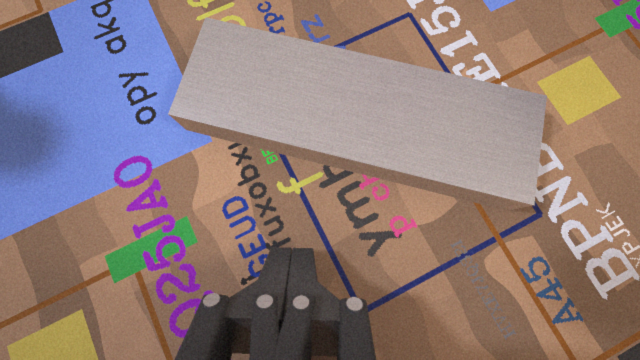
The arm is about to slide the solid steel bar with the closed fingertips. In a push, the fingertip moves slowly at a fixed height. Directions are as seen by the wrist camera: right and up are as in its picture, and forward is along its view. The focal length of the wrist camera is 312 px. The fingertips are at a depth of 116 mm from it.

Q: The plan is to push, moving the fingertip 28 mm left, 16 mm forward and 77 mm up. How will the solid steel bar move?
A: It slides, and turns clockwise by about 25° (seen from above).
